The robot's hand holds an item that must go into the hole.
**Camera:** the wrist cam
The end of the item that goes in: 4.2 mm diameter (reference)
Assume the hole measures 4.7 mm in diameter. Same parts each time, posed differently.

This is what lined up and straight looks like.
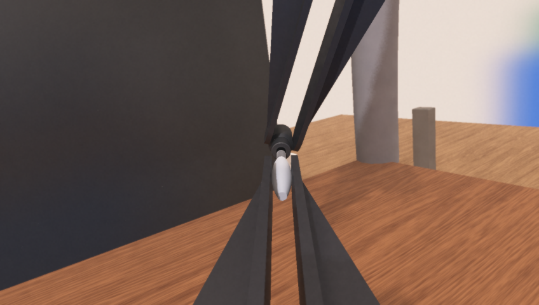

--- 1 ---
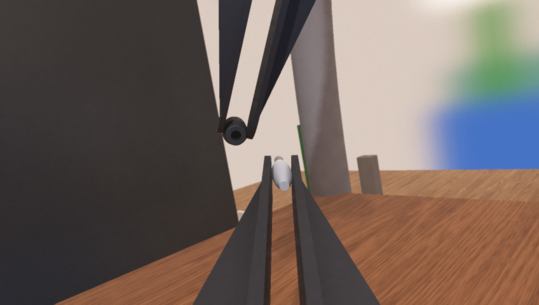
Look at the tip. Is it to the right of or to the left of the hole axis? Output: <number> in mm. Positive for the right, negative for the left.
19
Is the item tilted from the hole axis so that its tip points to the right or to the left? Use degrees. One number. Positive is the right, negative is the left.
6
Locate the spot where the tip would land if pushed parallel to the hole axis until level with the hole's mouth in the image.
[278, 159]

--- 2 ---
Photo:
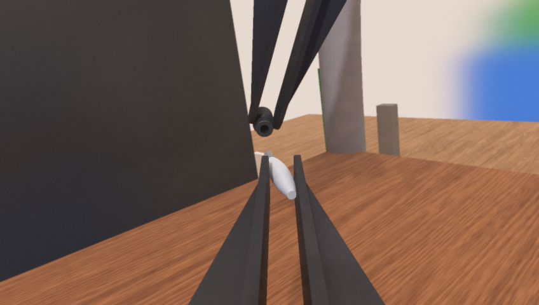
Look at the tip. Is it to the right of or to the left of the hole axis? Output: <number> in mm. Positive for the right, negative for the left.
-1
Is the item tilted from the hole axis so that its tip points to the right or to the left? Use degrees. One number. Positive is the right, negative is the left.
-9
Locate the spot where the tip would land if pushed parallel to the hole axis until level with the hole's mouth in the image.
[264, 135]

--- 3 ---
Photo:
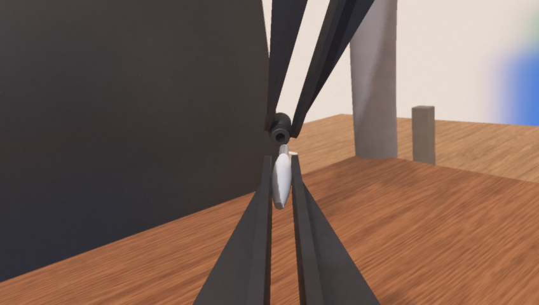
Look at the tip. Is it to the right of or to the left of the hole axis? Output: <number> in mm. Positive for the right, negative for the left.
2
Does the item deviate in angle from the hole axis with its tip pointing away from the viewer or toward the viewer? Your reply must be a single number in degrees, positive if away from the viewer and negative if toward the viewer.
-11
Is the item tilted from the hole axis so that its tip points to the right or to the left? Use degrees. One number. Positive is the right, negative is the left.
4
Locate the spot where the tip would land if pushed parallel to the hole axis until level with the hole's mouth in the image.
[284, 138]

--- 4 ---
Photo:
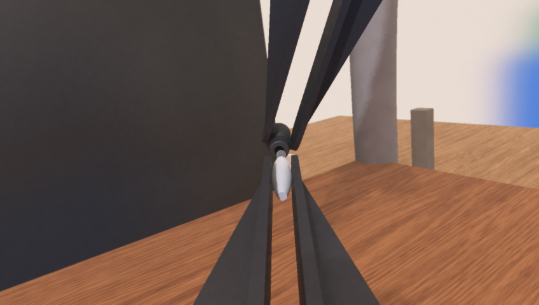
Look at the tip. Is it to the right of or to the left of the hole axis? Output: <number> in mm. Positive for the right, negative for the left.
1
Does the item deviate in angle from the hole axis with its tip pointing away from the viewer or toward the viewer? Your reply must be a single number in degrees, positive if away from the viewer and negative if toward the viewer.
0
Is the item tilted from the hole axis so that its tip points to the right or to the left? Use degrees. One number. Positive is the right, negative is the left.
0
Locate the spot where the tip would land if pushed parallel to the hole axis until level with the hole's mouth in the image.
[281, 153]

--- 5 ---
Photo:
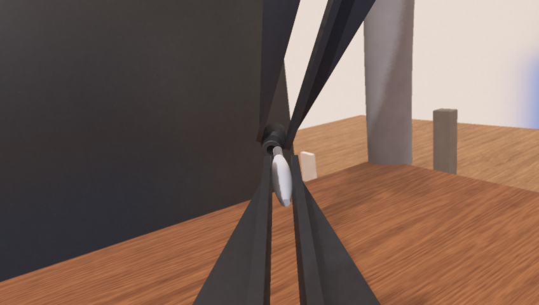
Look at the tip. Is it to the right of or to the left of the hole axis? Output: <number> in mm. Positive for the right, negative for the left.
3
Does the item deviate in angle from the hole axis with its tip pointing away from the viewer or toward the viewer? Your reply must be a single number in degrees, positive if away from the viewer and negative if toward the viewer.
-6
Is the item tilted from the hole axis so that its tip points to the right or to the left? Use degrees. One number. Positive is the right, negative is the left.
-9
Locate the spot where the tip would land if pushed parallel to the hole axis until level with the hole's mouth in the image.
[277, 147]

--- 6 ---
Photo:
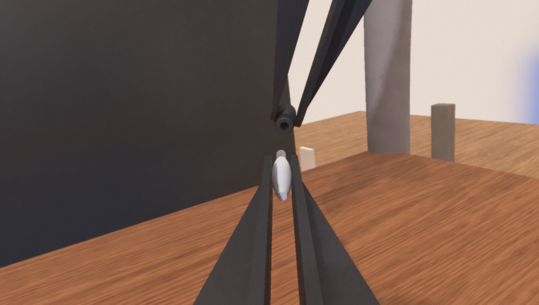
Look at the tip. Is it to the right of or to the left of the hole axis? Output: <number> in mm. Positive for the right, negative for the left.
0
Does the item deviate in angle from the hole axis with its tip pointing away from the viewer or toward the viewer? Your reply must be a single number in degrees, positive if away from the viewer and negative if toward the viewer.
1
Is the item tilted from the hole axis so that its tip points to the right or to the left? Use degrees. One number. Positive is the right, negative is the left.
-3
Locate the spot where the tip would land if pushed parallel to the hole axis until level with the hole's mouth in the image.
[283, 133]
